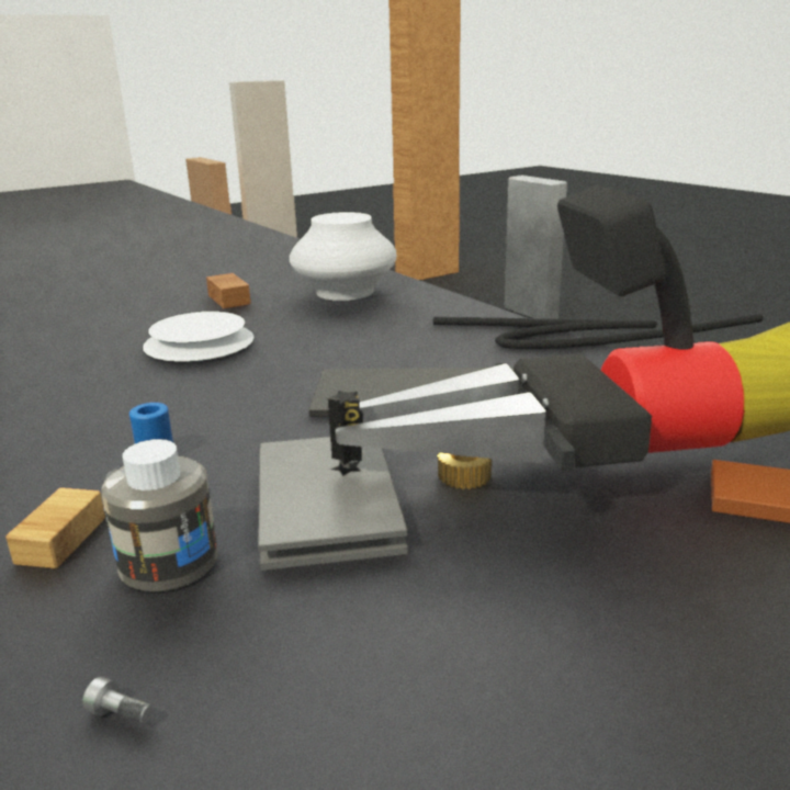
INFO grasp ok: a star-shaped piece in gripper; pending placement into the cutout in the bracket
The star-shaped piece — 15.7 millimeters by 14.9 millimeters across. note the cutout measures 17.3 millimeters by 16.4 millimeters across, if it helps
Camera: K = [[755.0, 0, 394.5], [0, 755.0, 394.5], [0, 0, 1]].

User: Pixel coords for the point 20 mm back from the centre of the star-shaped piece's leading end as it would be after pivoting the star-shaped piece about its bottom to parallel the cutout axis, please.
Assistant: [346, 421]
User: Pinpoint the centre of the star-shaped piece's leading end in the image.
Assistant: [348, 457]
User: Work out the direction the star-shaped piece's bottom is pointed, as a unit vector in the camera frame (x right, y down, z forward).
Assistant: [0.02, 0.90, 0.44]
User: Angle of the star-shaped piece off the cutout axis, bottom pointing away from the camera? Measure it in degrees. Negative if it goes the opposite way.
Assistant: +3
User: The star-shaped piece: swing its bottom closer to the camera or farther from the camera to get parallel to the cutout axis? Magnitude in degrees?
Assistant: 3 deg closer
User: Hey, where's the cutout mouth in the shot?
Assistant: [346, 467]
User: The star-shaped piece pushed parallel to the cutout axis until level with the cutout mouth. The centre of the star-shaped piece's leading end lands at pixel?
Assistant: [348, 469]
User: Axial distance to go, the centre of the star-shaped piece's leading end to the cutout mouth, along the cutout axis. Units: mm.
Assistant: 6 mm
